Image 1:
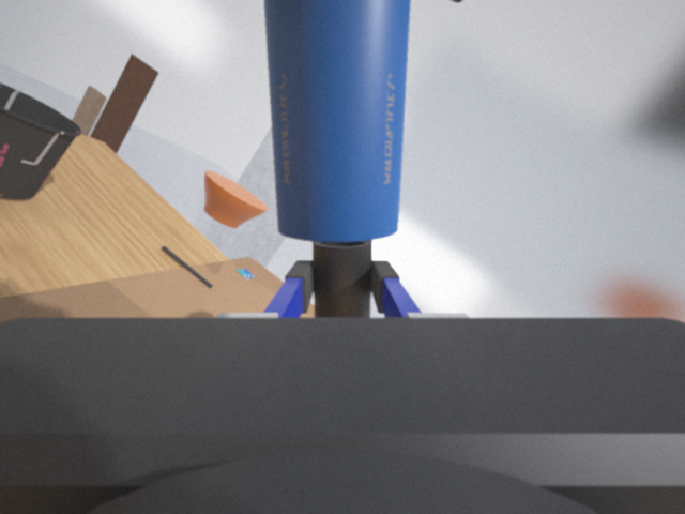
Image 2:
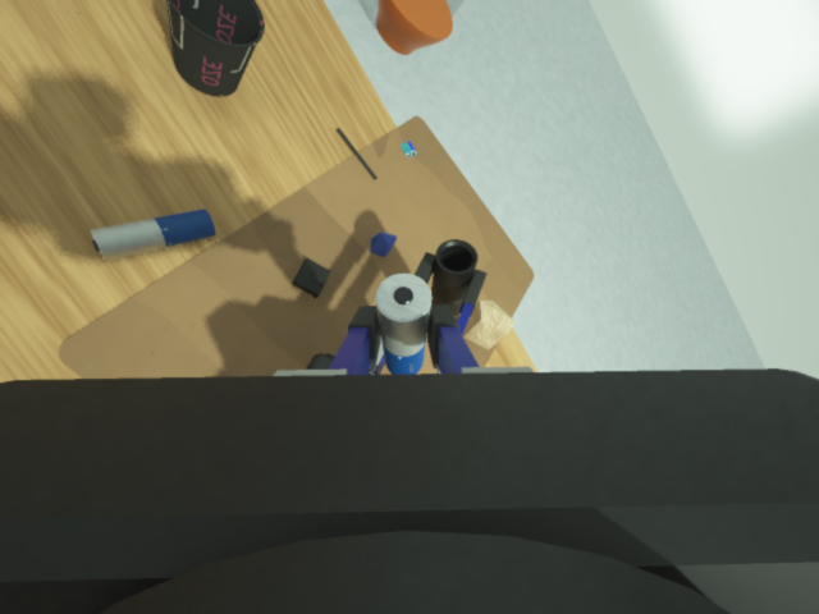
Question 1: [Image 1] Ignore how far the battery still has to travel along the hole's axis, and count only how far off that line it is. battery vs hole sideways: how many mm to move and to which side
1 mm, right
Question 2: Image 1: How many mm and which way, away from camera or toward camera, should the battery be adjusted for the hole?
94 mm away from the camera.
